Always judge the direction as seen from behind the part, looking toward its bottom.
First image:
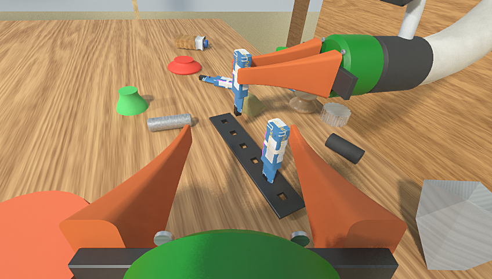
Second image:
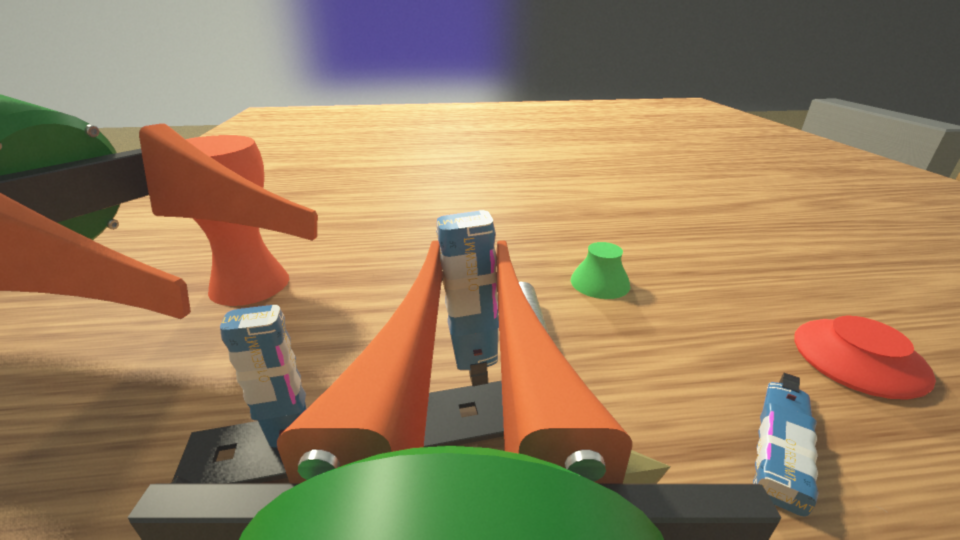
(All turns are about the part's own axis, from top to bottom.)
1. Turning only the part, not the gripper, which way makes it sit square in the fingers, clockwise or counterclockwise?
clockwise
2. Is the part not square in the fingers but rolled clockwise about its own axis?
no
